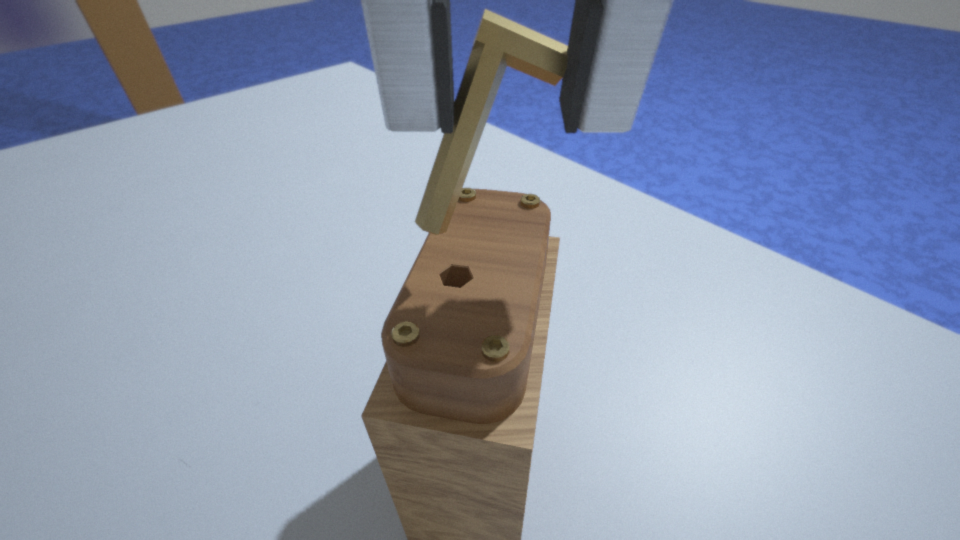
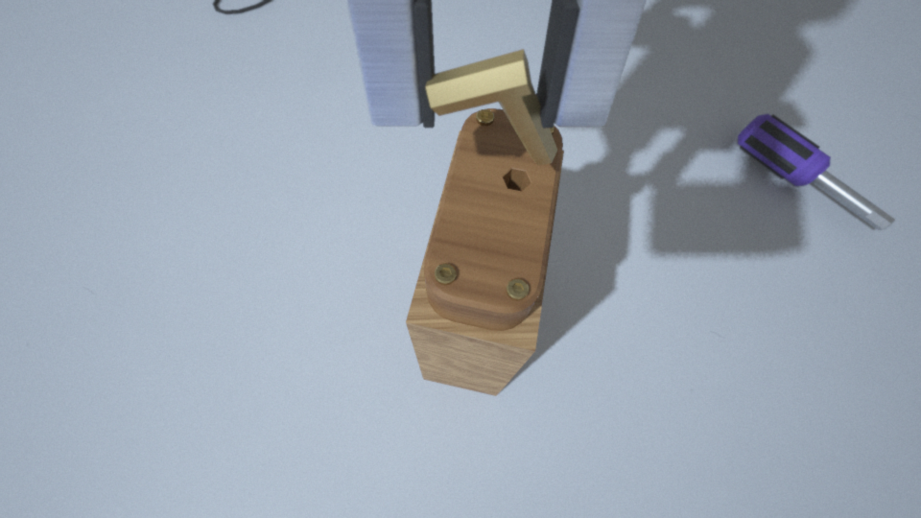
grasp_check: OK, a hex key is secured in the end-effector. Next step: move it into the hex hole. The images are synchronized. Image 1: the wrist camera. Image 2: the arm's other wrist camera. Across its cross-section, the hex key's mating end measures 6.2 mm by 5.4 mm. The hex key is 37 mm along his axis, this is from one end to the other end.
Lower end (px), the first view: (429, 228)
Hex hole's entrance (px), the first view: (455, 275)
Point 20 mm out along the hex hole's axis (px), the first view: (449, 189)
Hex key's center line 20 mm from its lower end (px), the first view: (466, 123)
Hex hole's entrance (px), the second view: (516, 179)
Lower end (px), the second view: (543, 153)
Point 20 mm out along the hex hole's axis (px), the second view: (531, 121)
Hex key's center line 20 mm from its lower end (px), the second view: (525, 115)
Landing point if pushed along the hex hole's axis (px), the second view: (534, 182)
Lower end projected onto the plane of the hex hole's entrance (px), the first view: (435, 273)
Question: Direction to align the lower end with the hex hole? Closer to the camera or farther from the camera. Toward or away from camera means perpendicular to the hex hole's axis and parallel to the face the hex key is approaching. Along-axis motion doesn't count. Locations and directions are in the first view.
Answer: Closer
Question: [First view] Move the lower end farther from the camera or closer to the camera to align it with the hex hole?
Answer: Closer
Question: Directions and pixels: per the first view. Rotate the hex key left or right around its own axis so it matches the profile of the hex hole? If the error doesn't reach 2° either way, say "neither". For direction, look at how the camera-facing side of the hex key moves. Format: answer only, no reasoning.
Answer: Left
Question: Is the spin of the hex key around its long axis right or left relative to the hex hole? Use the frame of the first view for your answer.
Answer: Right
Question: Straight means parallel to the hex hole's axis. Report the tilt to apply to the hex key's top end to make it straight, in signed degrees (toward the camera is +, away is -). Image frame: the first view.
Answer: +16°
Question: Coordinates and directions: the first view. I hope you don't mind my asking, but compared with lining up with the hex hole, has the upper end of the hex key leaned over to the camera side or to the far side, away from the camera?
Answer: Far side
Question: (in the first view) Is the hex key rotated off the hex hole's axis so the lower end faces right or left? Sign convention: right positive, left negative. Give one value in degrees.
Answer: -24
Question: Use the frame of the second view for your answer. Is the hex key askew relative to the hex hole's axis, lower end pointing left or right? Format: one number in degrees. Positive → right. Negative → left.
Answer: 16
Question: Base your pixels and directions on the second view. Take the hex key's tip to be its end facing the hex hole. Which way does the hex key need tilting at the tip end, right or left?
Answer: Left
